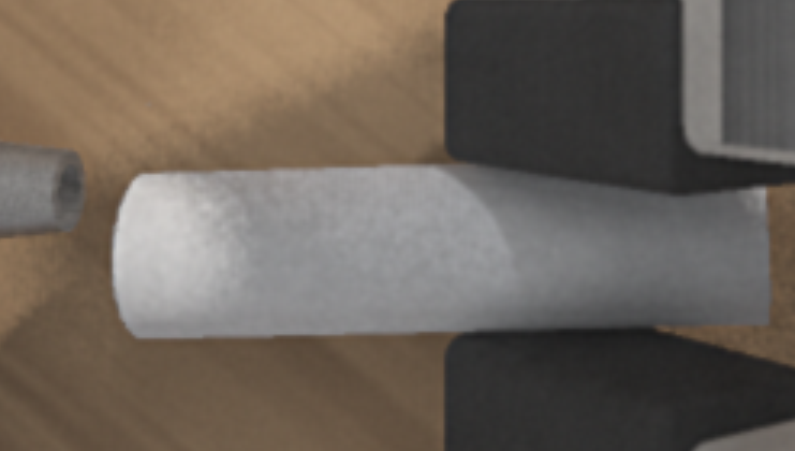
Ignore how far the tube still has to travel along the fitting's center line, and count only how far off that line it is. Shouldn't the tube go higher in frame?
Yes
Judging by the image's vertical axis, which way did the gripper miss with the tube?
Down
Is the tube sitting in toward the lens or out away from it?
out
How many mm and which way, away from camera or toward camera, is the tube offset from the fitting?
5.6 mm away from the camera.
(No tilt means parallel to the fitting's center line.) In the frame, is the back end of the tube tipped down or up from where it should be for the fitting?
up
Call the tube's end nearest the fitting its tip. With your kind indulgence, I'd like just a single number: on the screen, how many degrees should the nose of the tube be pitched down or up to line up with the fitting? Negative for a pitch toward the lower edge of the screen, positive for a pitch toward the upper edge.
+2°
